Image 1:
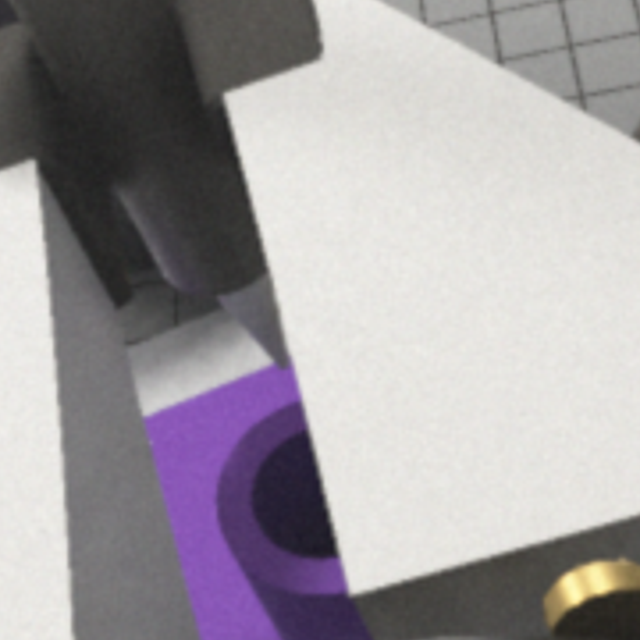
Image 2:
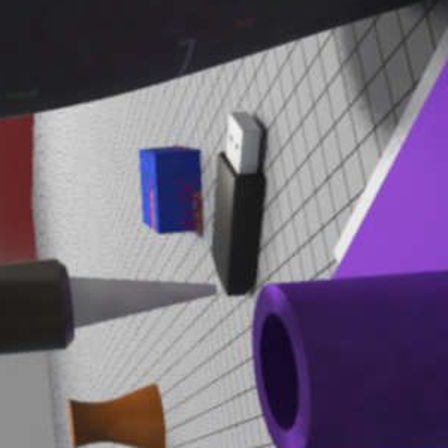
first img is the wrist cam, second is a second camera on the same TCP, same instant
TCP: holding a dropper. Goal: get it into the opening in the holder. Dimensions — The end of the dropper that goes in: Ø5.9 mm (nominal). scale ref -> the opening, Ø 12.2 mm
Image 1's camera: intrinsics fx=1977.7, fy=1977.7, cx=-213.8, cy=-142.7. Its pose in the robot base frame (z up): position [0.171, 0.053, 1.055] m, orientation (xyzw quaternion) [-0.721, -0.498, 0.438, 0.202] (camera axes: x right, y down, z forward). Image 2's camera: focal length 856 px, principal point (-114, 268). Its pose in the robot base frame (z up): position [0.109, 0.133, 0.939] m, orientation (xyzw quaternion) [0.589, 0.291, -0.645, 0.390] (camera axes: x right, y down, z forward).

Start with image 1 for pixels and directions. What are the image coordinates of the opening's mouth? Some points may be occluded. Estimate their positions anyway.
(324, 490)
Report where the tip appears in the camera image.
(284, 363)
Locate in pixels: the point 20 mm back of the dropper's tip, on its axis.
(206, 216)
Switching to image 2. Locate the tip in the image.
(215, 289)
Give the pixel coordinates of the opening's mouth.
(278, 371)
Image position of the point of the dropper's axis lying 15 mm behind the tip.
(74, 302)
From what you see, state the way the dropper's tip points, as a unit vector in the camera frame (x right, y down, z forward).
[0.98, -0.10, -0.14]
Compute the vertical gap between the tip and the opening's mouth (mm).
5 mm
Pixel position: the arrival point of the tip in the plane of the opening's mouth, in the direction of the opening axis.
(259, 285)
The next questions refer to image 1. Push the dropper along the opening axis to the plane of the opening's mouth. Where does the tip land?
(299, 394)
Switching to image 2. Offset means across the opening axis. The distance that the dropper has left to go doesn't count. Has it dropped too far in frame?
No
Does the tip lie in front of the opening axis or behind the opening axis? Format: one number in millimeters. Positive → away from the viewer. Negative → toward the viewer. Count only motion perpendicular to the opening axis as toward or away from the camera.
+3
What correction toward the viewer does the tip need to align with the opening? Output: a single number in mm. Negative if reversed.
+3
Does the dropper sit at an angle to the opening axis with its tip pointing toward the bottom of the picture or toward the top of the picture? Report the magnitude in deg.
Up, 1 deg
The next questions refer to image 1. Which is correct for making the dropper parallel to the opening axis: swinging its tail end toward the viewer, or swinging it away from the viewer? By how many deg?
Away, 1 deg
